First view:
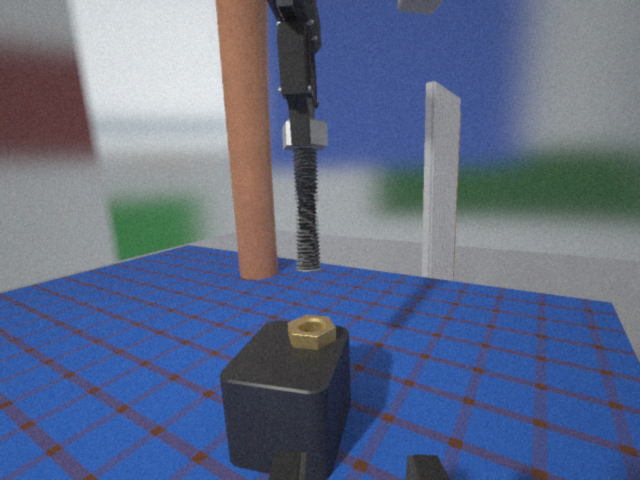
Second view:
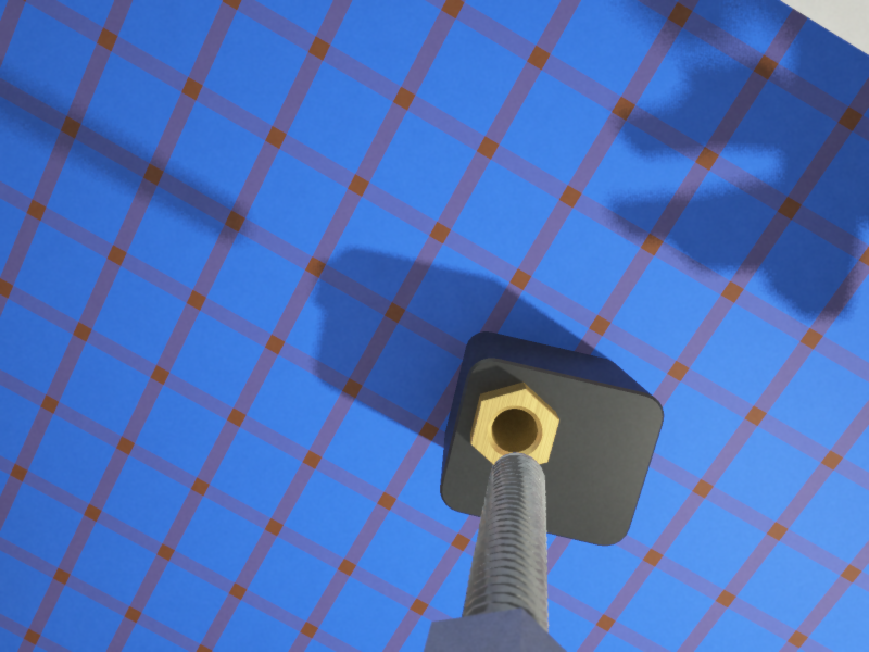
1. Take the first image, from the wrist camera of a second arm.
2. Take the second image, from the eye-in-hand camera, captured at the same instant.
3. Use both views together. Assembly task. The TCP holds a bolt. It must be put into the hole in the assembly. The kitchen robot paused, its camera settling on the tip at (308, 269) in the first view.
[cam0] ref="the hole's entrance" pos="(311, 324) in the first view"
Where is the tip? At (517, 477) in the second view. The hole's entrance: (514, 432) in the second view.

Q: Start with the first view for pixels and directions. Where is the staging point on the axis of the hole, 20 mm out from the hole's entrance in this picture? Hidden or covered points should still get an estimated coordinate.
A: (309, 301)
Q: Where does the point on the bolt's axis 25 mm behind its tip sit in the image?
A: (307, 238)
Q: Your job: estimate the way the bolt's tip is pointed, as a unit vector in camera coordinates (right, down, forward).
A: [0.03, 1.00, 0.09]
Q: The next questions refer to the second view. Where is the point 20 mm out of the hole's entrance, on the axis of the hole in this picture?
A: (519, 449)
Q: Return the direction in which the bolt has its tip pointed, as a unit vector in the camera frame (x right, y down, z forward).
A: [0.18, -0.16, 0.97]
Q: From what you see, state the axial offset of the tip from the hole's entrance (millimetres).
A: 46
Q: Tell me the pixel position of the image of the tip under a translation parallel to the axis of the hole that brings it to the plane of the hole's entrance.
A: (507, 431)
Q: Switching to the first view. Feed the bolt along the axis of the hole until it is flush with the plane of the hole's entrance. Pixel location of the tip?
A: (311, 322)
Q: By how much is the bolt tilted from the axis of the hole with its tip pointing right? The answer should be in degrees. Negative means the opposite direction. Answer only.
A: -1
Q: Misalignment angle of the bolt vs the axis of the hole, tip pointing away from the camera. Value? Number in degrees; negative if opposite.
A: -8
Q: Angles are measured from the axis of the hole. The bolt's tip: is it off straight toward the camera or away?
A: Toward, by 8°.
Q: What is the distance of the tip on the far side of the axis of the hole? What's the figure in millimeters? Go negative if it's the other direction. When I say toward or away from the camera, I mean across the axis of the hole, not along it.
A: 3
